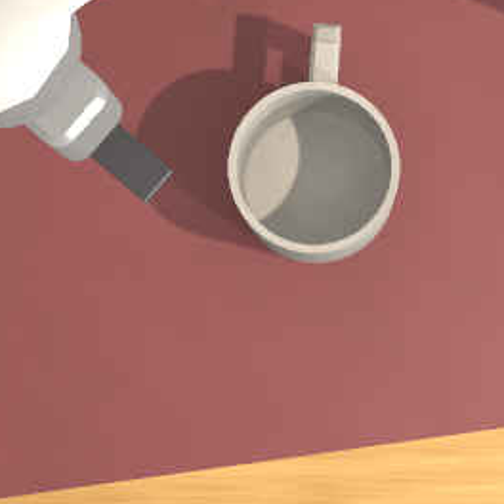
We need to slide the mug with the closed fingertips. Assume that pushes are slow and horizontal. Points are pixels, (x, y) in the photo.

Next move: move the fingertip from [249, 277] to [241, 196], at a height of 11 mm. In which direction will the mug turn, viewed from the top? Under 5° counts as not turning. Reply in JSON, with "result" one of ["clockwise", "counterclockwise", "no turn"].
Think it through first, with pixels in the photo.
In the photo, it goes mostly up.
The center of mass is at [316, 164]. Projected to the push's height, it's at [317, 168].
The push's line passes left of the center of mass.
Pushing up, left of the center of mass, turns it clockwise.
Answer: {"result": "clockwise"}
